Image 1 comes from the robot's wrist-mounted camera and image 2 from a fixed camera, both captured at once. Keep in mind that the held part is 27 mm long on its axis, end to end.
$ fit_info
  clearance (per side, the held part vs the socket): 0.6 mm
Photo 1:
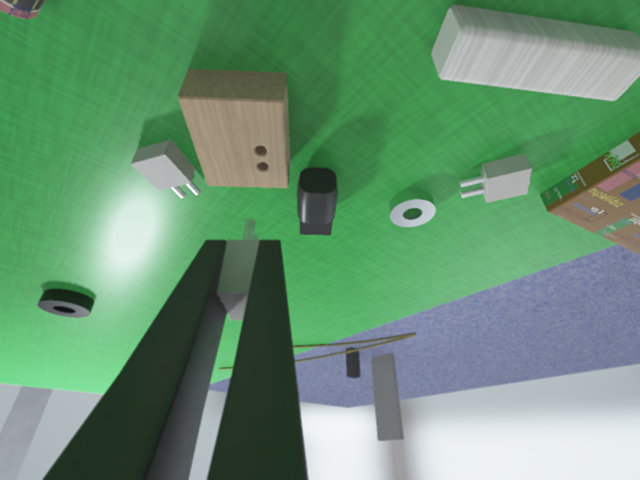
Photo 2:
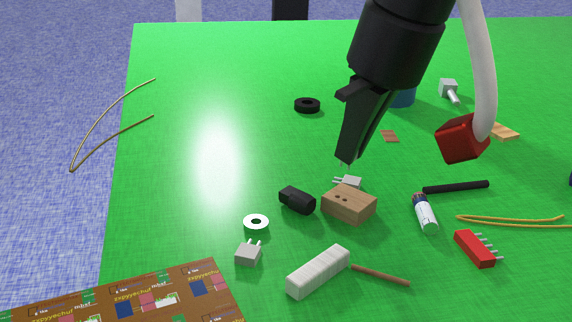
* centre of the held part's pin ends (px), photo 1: (252, 229)
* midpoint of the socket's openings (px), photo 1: (261, 159)
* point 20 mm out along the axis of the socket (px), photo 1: (256, 200)
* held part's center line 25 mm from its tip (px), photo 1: (241, 300)
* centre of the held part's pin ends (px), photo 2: (344, 167)
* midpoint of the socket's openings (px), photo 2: (341, 198)
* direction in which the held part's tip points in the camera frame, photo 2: [-0.08, 0.85, 0.52]
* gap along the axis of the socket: 32 mm
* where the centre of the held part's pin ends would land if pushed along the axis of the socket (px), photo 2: (341, 198)
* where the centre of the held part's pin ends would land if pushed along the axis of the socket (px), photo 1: (262, 159)
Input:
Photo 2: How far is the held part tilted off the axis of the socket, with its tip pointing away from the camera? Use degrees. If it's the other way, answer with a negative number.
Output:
2
